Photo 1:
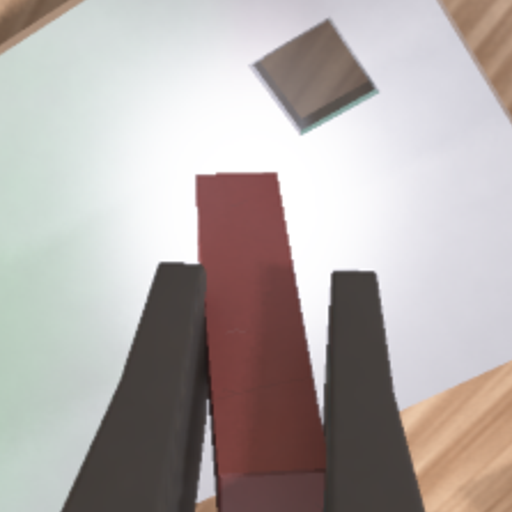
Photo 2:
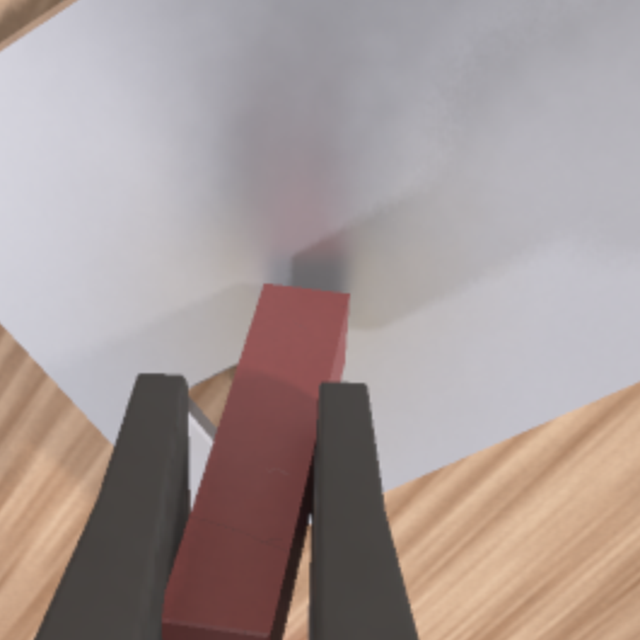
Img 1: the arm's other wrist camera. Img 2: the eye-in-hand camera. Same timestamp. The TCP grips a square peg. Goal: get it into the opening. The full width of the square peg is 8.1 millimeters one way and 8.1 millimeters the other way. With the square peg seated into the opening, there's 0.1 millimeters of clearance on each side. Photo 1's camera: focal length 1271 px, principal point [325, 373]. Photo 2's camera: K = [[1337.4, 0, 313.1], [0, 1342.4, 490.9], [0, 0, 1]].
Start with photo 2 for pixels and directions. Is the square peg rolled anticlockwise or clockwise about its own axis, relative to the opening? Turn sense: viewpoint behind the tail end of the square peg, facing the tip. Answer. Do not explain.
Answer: Clockwise

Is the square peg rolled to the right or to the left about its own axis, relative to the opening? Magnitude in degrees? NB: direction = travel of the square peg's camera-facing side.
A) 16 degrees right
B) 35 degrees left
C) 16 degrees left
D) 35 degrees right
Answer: D
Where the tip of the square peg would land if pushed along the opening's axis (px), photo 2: [306, 307]
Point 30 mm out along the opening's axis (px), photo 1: [314, 267]

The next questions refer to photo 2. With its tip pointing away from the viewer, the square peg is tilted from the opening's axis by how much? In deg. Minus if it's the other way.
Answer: -2

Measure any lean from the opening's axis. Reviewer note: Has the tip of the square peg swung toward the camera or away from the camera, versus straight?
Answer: The tip has swung 2° toward the camera.
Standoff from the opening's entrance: 3 mm
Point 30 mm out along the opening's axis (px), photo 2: [200, 624]
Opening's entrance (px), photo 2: [230, 409]
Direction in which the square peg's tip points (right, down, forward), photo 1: [-0.12, -0.64, 0.76]

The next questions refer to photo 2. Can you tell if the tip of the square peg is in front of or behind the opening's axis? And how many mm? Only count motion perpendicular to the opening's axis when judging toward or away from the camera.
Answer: 14 mm in front

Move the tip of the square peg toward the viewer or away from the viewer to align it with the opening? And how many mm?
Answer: 14 mm away

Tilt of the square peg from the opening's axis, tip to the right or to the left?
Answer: Right

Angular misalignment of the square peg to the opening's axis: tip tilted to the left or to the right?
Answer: Right
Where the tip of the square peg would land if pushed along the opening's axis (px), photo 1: [237, 192]
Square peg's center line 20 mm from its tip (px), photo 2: [268, 460]
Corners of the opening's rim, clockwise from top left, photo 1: [252, 66], [328, 21], [375, 91], [301, 132]
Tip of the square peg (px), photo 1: [236, 206]
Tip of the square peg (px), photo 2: [305, 322]

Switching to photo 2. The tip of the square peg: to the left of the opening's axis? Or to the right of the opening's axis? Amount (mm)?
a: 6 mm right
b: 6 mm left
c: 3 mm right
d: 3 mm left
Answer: a

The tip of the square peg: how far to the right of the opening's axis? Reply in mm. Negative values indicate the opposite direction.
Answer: 6
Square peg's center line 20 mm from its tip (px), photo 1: [251, 328]
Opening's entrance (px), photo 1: [314, 79]
